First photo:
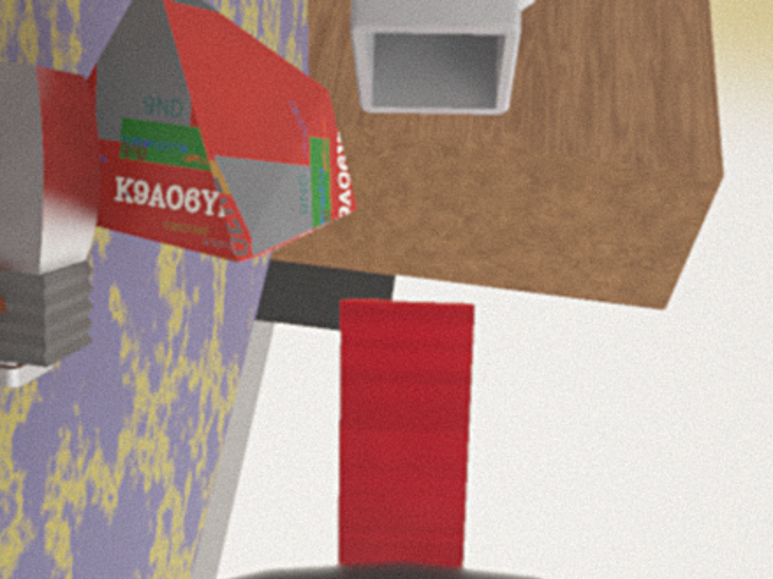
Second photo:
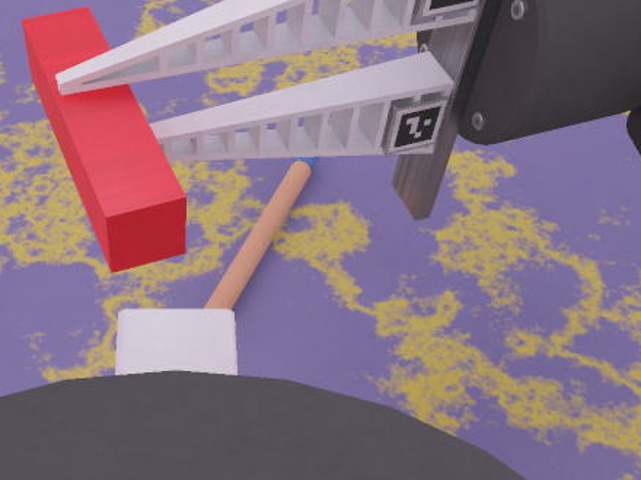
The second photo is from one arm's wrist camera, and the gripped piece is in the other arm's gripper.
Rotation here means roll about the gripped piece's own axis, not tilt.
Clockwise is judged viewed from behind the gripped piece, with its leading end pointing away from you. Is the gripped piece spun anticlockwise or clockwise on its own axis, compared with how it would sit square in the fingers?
Anticlockwise

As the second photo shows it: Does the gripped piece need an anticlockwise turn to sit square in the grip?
Yes
